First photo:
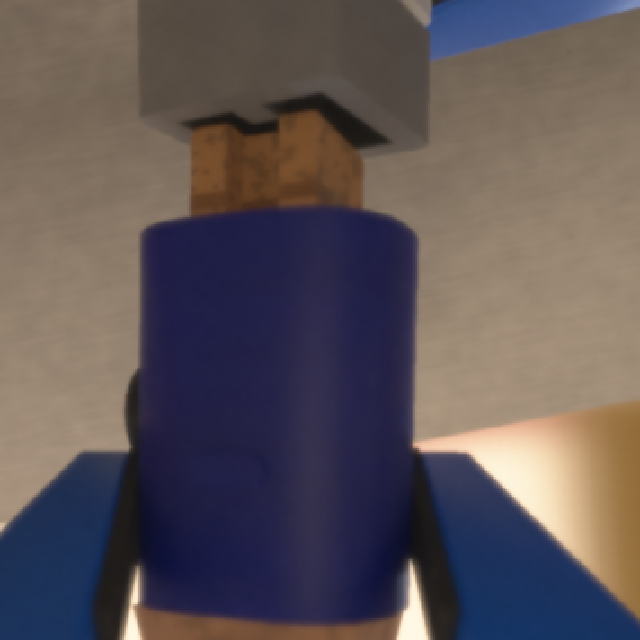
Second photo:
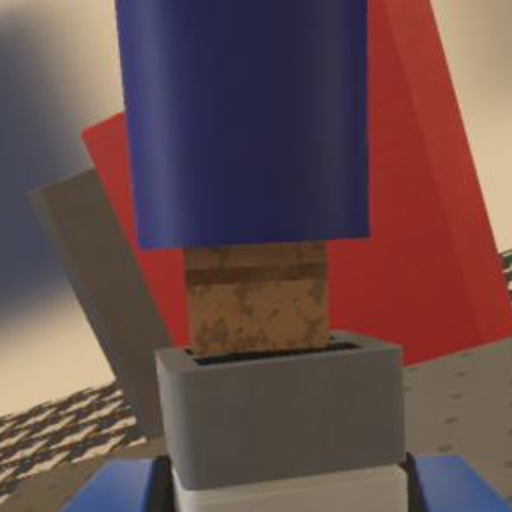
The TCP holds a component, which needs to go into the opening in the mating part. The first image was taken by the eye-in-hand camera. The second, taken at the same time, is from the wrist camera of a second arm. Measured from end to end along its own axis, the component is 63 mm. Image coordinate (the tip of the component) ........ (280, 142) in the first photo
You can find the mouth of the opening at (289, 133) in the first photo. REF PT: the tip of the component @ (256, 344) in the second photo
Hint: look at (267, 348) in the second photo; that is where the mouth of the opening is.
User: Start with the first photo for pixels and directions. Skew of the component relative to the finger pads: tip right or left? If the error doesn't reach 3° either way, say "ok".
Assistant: ok

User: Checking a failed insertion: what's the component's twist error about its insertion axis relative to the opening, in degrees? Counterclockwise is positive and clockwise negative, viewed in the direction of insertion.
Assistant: -7°

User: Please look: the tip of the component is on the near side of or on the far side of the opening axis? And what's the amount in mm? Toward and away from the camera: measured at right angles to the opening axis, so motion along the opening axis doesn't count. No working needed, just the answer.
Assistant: 1 mm to the far side

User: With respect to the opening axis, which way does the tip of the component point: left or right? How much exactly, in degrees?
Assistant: 1° right

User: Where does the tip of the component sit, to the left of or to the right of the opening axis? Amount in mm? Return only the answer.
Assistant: 1 mm left

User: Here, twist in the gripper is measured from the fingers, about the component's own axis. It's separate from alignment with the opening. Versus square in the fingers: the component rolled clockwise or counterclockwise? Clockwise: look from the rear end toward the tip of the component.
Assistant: counterclockwise

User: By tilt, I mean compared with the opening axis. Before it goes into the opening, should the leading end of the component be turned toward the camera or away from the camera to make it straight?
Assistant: toward

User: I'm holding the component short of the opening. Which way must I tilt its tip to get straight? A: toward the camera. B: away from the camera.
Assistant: A
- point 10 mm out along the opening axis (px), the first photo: (288, 245)
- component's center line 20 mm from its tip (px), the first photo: (277, 359)
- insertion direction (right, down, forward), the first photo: [0.00, -1.00, -0.10]
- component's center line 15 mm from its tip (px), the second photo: (247, 172)
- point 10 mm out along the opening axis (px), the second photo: (258, 235)
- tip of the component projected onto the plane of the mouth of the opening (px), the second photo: (256, 348)
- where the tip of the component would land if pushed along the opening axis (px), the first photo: (280, 138)

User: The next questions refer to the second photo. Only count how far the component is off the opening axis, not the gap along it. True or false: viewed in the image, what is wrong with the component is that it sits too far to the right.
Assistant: False

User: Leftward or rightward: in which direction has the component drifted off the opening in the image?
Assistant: Leftward

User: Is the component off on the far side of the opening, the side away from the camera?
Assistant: Yes

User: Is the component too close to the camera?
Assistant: No.
